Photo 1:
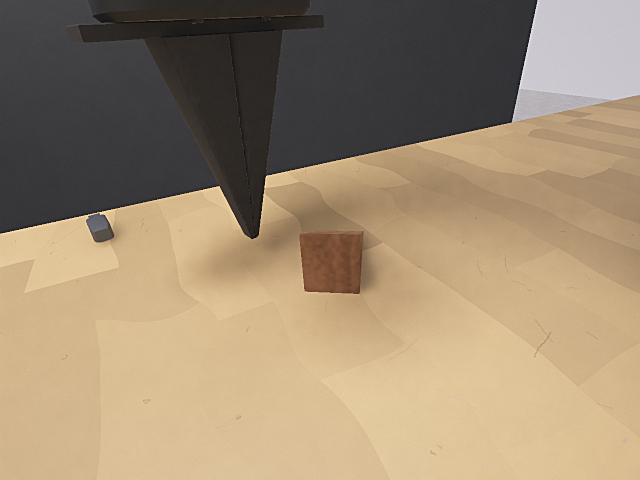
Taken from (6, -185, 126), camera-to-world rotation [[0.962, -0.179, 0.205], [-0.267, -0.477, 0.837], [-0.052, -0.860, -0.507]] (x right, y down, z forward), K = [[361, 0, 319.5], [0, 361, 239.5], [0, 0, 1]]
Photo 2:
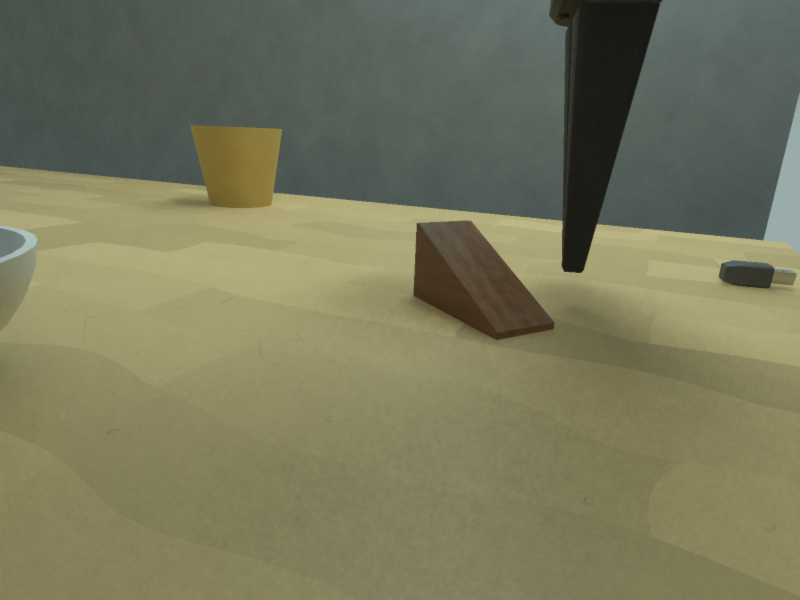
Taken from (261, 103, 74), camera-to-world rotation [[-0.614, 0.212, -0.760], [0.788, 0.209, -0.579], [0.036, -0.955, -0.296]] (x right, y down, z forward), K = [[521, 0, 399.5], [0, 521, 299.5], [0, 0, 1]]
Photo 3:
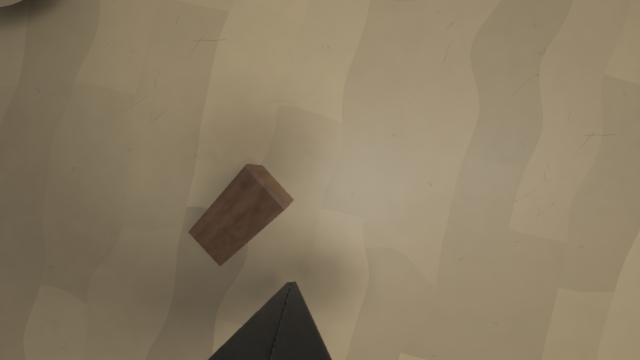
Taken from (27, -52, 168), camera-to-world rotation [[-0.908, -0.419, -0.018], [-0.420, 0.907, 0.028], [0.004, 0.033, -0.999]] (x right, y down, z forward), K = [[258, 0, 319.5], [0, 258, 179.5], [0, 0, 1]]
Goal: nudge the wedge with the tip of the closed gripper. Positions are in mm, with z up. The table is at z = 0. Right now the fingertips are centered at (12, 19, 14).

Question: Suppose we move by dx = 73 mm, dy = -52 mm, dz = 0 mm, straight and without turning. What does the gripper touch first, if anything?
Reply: The wedge

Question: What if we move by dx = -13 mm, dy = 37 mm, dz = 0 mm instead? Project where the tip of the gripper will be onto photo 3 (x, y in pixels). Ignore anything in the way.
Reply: (286, 352)

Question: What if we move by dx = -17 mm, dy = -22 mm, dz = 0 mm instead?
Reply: (332, 266)
